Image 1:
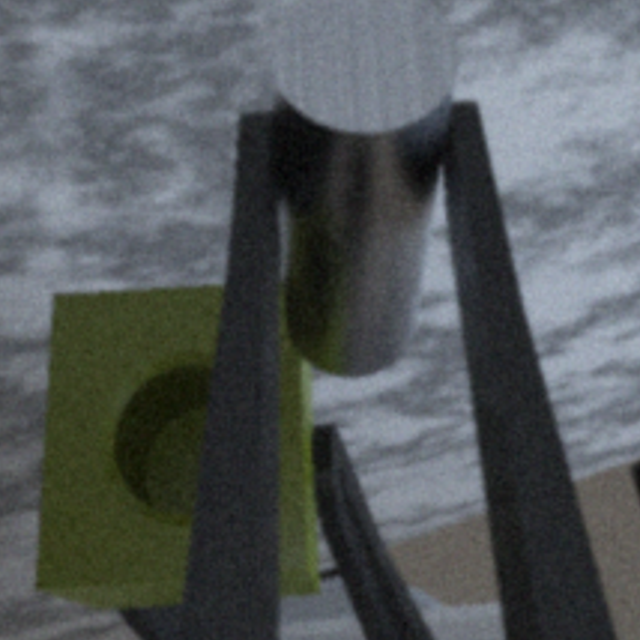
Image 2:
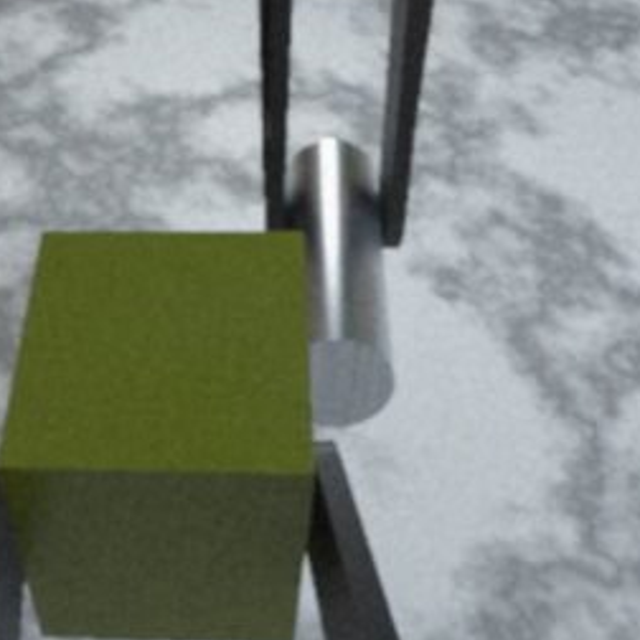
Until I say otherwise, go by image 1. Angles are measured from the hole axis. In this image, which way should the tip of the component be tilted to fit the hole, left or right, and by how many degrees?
Right, 2 degrees

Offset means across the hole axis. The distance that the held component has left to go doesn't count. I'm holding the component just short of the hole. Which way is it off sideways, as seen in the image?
Right.

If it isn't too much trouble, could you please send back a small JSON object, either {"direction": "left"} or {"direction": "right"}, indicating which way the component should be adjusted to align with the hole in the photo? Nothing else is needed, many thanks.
{"direction": "left"}

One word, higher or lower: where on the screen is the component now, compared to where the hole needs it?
higher

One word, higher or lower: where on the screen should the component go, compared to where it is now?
lower

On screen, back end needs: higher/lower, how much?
Lower, 7°
